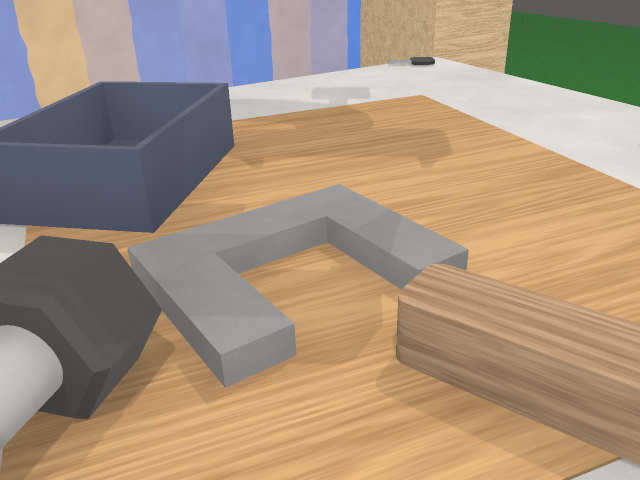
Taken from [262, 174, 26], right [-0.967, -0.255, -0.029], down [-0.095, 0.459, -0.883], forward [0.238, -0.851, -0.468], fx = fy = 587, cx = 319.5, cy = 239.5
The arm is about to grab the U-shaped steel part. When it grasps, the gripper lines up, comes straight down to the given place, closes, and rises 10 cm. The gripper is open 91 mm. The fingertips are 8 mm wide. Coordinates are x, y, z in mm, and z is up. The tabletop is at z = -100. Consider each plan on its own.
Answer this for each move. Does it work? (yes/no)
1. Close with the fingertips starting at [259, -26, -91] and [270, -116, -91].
no
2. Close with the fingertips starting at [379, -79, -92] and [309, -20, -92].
yes
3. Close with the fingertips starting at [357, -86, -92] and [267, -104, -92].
no
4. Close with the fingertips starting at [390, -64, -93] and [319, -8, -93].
yes
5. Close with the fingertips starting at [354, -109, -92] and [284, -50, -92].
no
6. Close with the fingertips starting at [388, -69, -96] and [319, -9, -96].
yes
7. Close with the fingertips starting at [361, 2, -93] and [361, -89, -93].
no
